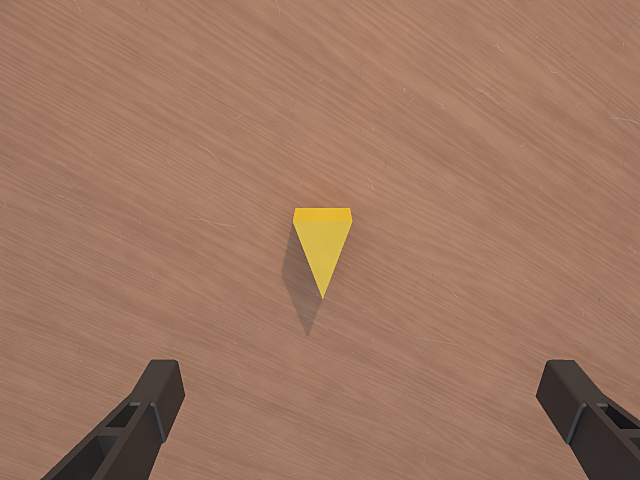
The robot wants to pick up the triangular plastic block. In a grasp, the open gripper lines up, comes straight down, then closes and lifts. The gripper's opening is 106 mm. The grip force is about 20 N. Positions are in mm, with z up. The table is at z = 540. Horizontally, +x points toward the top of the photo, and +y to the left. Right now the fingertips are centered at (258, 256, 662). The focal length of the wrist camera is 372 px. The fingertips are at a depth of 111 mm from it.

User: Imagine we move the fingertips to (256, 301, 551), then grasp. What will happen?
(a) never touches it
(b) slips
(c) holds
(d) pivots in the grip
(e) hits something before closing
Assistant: c

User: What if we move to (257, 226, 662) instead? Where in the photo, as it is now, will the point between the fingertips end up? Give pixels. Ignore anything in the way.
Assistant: (462, 381)

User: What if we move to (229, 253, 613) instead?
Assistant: (354, 346)
